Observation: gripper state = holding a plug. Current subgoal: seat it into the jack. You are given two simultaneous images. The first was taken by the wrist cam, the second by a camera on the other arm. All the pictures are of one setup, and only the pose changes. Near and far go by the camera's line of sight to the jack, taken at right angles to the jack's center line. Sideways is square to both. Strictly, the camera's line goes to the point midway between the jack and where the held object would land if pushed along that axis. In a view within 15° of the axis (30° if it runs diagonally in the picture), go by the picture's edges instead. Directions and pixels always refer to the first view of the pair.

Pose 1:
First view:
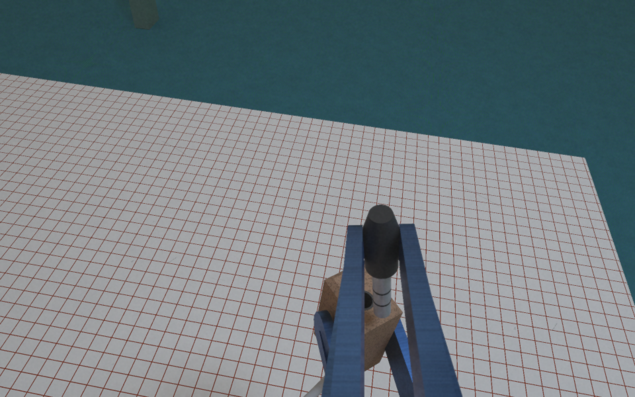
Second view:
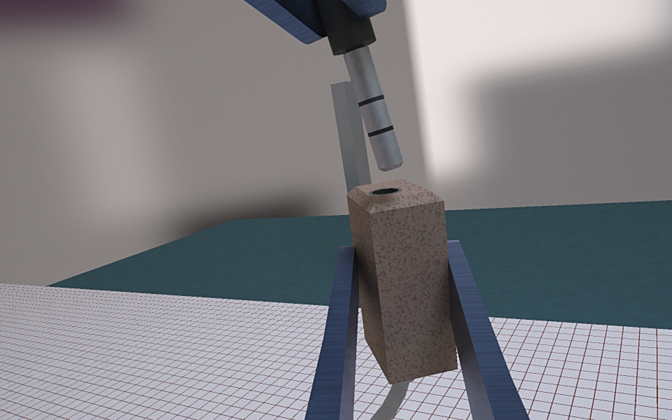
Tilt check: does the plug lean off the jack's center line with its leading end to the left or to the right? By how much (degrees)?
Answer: Right, 11 degrees
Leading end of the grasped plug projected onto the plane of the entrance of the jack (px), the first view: (378, 321)
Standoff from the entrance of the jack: 7.4 mm

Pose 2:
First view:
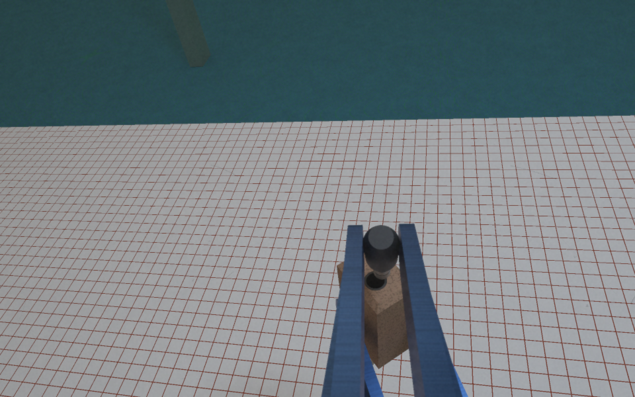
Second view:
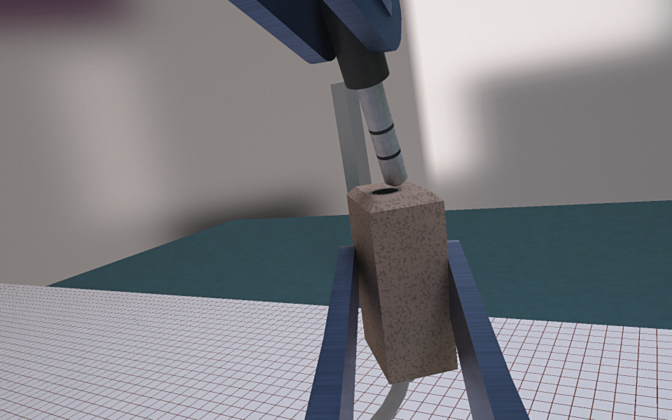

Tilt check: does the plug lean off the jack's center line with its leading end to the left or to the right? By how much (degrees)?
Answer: 0 degrees

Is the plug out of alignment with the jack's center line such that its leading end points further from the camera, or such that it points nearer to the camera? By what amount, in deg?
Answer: Further, 25 degrees
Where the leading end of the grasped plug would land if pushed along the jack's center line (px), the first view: (381, 274)
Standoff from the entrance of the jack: 2.1 mm
